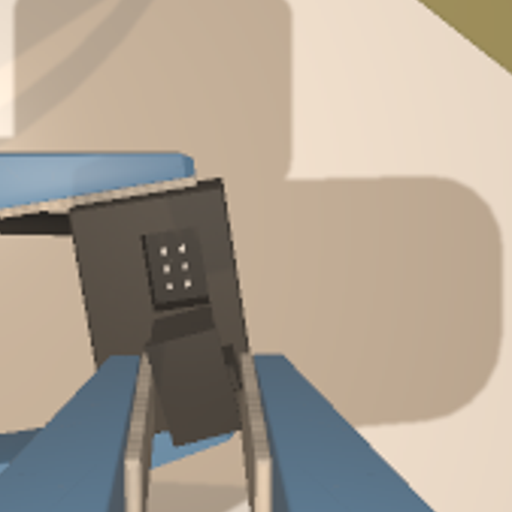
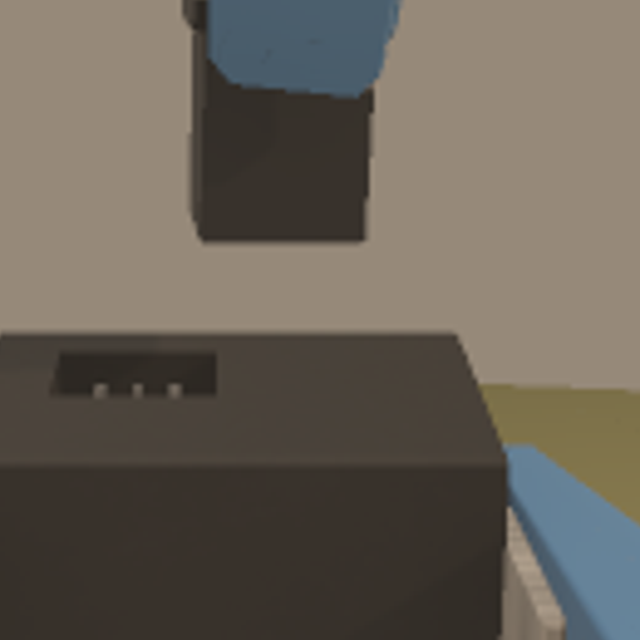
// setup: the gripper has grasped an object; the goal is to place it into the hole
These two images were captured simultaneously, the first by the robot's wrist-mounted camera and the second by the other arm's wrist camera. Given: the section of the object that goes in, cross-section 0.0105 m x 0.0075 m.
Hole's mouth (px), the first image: (175, 269)
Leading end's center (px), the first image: (193, 350)
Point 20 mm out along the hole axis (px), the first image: (169, 298)
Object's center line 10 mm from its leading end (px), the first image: (193, 374)
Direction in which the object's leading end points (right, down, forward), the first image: [0.01, -0.15, 0.99]
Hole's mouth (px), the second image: (135, 373)
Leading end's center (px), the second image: (274, 229)
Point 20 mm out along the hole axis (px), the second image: (130, 74)
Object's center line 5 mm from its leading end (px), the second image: (277, 154)
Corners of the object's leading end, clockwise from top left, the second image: (188, 214), (343, 214), (365, 245), (199, 245)
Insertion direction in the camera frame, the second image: [0.00, 0.96, 0.29]
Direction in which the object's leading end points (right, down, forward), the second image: [-0.03, 0.96, 0.27]
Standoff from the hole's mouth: 9.6 mm
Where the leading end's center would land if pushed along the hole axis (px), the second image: (273, 367)
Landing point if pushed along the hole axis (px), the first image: (194, 333)

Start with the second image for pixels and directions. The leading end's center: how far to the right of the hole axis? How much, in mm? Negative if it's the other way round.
9.1

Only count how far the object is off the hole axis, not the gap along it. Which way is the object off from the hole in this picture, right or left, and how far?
Right, 9.1 mm

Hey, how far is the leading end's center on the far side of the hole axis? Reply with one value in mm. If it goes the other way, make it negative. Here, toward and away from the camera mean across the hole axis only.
1.0

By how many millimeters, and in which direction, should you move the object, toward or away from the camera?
1.0 mm toward the camera

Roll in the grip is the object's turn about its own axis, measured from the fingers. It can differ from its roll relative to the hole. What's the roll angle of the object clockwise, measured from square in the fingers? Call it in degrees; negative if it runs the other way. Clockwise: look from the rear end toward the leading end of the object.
-15
